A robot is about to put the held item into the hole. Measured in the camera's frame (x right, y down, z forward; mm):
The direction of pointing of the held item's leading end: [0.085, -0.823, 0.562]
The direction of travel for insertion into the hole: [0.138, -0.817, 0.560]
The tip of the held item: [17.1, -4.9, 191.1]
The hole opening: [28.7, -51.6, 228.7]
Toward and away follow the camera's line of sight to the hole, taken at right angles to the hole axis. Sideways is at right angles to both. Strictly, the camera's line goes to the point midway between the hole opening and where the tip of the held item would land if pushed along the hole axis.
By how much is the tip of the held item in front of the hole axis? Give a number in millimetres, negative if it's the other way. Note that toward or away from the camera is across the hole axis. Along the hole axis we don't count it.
+4.7
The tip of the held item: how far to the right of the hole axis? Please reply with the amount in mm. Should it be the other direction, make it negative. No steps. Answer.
-3.2
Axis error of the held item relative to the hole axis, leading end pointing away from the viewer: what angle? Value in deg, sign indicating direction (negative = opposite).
0
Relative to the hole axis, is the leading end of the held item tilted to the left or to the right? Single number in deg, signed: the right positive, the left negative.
-3
